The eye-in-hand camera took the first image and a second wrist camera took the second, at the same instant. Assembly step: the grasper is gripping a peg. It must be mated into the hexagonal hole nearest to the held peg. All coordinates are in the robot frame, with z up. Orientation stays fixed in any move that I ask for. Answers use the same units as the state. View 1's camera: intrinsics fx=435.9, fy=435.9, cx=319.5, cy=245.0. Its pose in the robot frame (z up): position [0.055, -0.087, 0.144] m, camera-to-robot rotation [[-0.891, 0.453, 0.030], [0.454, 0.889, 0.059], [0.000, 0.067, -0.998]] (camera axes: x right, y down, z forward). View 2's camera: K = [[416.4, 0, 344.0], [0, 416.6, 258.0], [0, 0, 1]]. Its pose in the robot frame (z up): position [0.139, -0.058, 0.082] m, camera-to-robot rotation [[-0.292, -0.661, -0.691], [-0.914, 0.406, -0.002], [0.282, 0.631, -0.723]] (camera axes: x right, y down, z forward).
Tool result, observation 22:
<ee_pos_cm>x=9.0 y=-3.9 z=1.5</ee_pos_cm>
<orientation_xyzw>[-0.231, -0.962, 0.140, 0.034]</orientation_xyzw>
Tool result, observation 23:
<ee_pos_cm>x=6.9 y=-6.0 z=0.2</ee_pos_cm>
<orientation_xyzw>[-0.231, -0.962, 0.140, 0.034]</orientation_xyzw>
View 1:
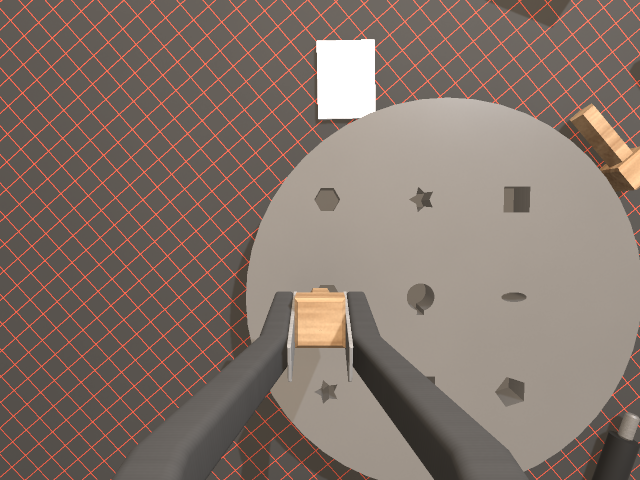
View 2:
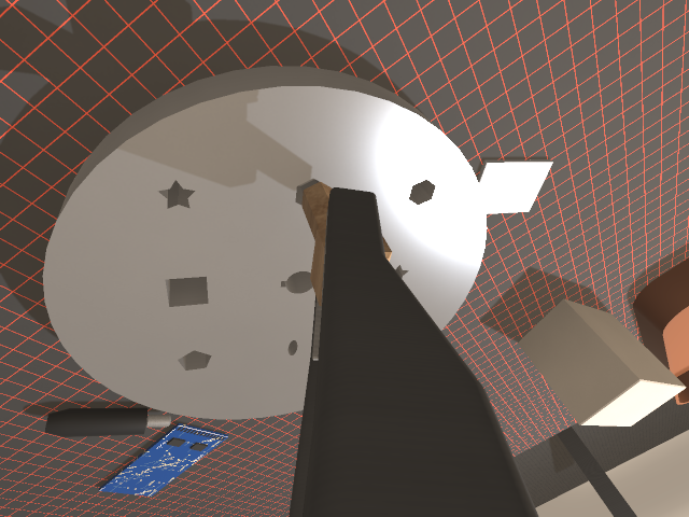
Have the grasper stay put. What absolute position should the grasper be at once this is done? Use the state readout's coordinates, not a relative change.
x=6.9 y=-6.0 z=0.2
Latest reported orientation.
[-0.231, -0.962, 0.140, 0.034]
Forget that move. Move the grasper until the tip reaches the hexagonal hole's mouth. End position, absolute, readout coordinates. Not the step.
x=6.7 y=-5.9 z=-0.5
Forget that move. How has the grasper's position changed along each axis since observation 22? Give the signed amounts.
x=-2.1 y=-2.1 z=-1.3
